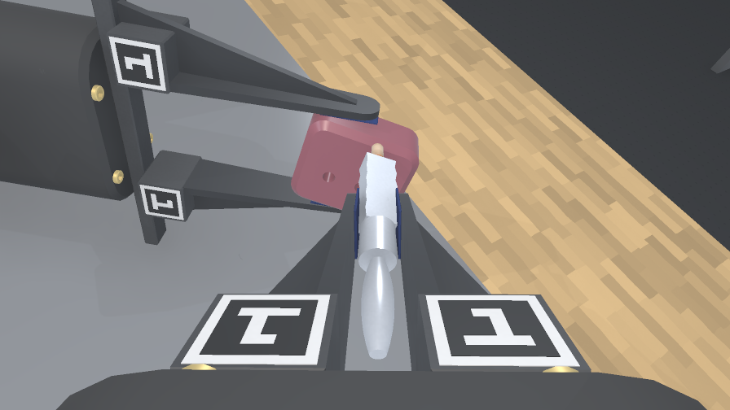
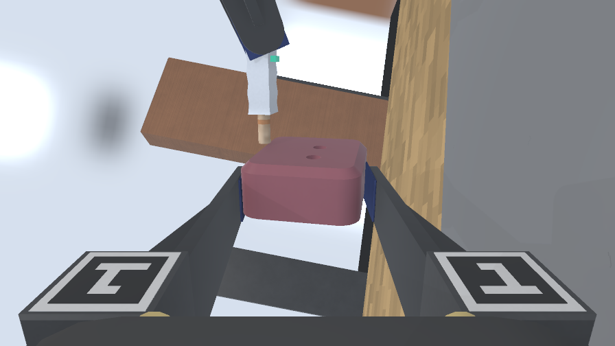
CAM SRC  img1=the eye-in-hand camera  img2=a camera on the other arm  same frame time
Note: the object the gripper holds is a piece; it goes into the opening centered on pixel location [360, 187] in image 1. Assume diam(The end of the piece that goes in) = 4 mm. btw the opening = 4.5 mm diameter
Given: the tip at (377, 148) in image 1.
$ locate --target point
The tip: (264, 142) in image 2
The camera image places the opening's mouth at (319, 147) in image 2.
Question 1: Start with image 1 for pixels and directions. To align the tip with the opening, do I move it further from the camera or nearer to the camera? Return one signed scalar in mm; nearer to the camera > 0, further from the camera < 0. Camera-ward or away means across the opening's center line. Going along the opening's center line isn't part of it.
-18.1

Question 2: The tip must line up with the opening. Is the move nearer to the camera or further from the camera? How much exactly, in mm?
Further, 18.1 mm

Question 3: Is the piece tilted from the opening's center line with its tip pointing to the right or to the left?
Left

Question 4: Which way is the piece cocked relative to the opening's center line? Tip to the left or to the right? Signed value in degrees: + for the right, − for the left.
-3.2
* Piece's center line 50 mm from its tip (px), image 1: (377, 258)
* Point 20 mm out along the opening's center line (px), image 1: (355, 225)
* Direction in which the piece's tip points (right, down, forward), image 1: [0.02, -0.65, 0.76]
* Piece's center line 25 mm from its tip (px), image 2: (262, 65)
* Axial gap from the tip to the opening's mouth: 0.8 mm
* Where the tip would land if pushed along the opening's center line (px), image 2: (264, 145)
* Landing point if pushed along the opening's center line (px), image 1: (377, 146)

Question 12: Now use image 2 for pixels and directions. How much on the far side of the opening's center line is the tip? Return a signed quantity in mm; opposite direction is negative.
3.7
